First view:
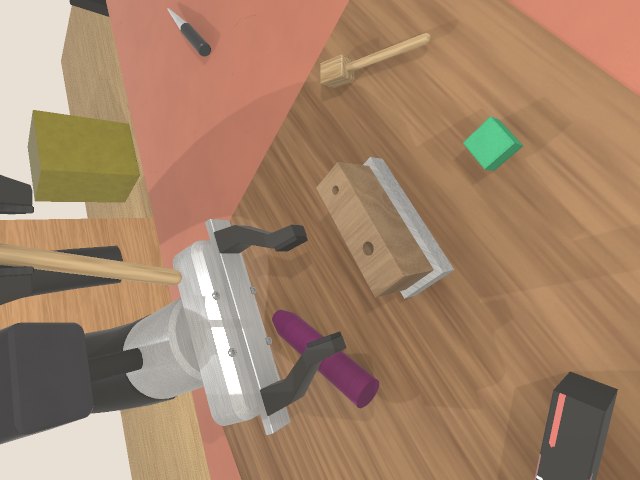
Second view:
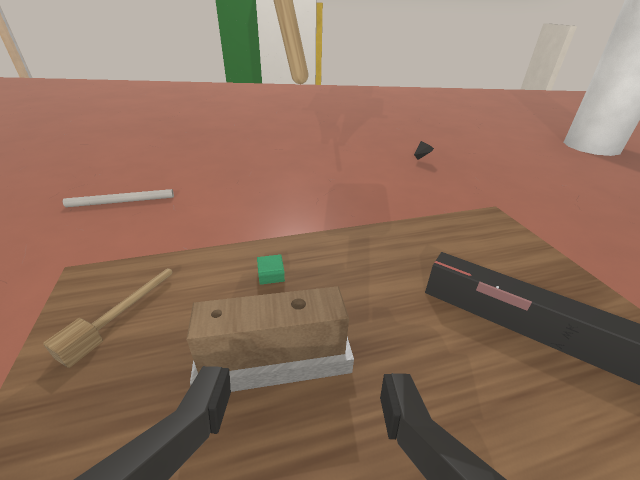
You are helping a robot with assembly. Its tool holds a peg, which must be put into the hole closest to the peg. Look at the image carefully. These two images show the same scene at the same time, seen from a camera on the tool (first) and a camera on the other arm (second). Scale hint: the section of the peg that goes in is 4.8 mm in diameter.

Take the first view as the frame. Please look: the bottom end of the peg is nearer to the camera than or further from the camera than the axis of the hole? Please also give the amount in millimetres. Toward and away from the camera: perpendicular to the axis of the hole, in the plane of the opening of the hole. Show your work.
The first view: leading end at [181, 278], hole at [368, 248]
The second view: leading end at [301, 83], hole at [298, 303]
Let g be the gap along the axis, d the offset away from the first view's camera, and s the offset downward in the first view
s ≈ 2.6 mm
In the first view it looks 56.8 mm out along the axis: 0.64 g + 0.77 d - 0.01 s = 56.8
In the second view it looks 61.0 mm out along the axis: 0.69 g - 0.68 d - 0.26 s = 61.0
Solving: g = 89.1 mm, d = -0.3 mm
Answer: Nearer, 0.3 mm
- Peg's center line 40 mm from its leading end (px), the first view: [13, 255]
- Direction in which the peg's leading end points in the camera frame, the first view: [0.71, 0.20, 0.67]
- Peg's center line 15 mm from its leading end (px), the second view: [287, 21]
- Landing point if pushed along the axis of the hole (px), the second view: [304, 304]
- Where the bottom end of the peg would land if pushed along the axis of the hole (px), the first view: [369, 254]
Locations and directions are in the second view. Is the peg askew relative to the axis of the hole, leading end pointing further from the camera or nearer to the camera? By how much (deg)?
Nearer, 7°
